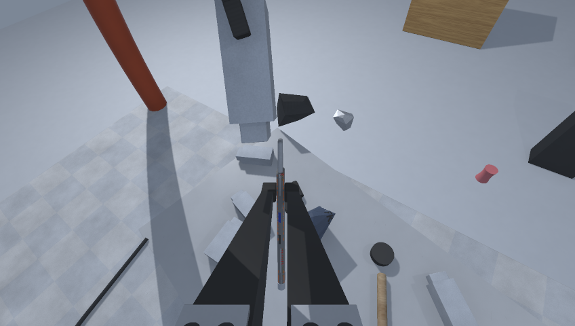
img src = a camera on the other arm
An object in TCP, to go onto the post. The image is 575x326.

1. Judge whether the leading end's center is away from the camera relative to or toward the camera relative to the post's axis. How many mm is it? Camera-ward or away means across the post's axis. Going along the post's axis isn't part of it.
Unclear from this view: probably between 17.0 mm toward and 5.0 mm toward. I'd look again from closer, or from another side.
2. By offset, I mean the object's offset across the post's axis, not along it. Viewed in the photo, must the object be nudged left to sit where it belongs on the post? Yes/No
No
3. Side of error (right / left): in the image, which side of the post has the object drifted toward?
Left
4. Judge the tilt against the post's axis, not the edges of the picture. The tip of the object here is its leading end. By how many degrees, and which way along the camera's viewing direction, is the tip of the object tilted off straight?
5° toward the camera
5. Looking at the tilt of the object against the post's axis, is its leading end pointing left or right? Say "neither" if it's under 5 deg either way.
neither
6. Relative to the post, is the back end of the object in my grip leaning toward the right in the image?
No
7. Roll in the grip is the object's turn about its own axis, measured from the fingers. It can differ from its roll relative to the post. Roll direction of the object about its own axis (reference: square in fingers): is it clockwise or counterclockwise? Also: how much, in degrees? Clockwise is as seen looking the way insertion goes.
Clockwise, 1 deg
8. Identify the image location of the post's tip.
(280, 140)
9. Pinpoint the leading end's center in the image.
(257, 139)
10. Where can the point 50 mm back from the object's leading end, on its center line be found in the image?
(248, 45)
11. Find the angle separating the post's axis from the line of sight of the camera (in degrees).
77 deg
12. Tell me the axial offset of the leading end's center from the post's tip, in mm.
2.4 mm
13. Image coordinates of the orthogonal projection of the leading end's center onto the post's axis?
(280, 136)
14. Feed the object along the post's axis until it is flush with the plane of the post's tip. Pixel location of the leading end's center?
(257, 143)
